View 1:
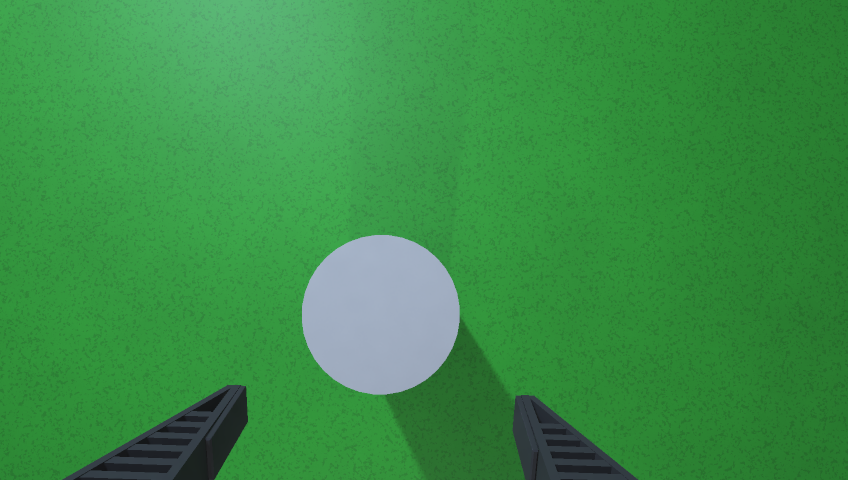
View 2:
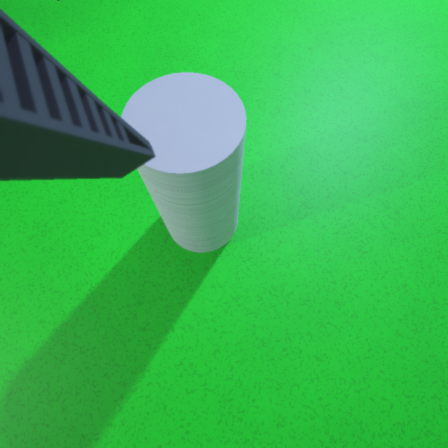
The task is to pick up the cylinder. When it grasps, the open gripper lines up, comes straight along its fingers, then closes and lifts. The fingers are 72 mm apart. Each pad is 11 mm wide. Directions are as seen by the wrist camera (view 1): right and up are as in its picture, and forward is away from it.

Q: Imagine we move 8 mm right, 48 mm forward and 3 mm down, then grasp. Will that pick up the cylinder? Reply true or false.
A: false
